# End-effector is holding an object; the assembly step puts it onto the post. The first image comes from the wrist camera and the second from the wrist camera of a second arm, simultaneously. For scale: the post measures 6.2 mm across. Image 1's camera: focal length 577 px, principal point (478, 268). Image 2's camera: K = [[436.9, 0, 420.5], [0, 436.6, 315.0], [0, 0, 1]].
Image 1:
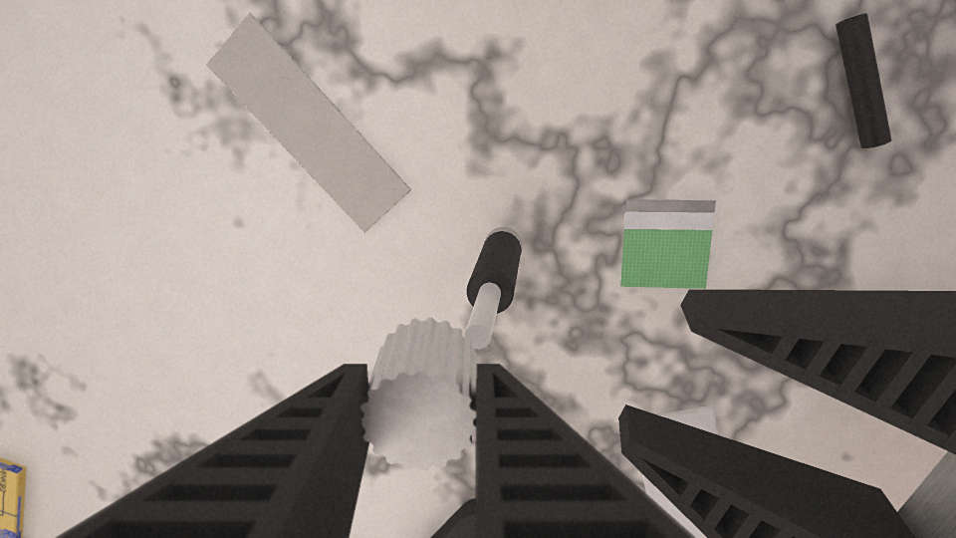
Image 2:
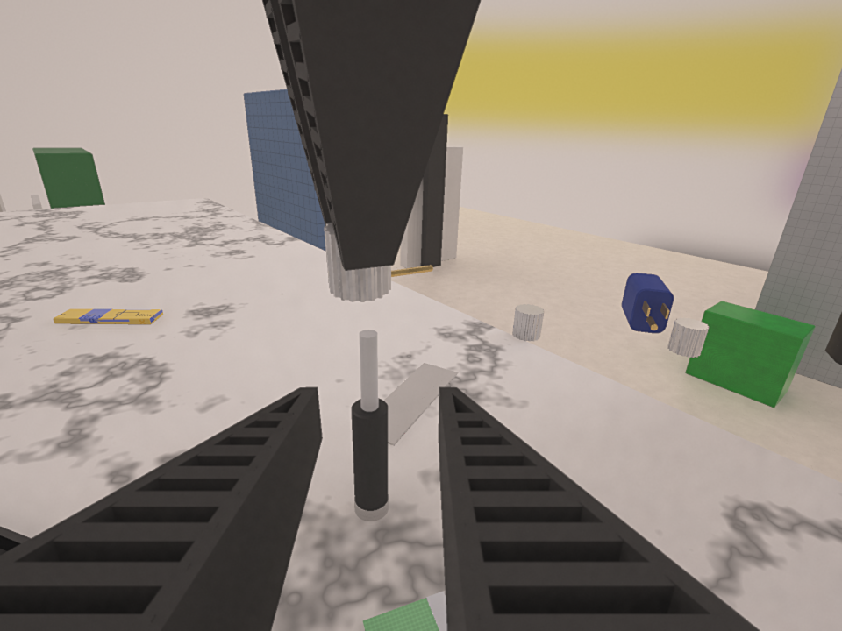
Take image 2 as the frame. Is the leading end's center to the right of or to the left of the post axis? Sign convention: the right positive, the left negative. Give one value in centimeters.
-0.22

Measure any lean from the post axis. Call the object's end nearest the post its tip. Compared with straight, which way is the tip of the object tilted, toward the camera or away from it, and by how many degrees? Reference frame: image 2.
Away from the camera, 7°

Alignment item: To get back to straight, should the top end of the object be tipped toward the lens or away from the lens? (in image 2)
The top end should be tipped 7° away from the lens.

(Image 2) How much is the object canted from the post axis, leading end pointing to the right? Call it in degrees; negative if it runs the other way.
+1

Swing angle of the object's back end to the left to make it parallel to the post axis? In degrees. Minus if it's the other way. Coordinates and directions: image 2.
-1

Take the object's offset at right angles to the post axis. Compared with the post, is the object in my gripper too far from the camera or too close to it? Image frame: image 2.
It's too far from the camera.

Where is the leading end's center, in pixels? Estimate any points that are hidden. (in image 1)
(428, 362)

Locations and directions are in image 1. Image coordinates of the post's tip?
(477, 336)

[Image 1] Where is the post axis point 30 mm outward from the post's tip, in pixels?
(457, 406)

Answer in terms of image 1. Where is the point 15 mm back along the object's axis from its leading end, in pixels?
(421, 402)

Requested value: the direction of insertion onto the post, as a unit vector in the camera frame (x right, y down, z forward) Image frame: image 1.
[0.12, -0.31, 0.94]

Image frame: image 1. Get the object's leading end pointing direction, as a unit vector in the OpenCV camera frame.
[0.00, -0.35, 0.94]

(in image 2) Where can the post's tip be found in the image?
(368, 333)

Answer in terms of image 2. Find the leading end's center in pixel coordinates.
(360, 287)

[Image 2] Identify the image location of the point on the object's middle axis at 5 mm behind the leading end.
(359, 274)

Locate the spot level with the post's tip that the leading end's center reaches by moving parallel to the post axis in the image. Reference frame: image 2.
(361, 323)

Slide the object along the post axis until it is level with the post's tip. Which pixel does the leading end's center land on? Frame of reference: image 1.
(439, 335)
